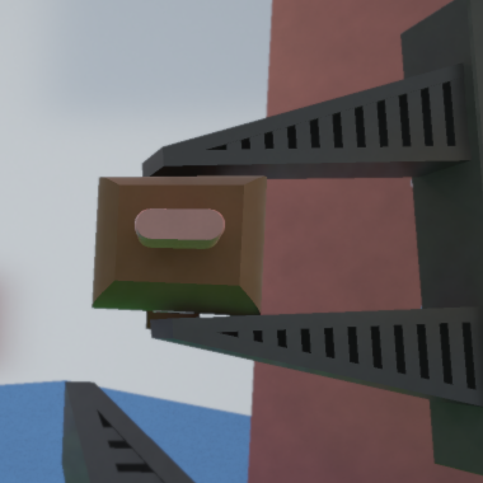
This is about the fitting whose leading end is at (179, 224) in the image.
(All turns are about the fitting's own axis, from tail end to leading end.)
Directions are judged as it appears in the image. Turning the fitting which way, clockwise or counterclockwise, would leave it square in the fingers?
Counterclockwise
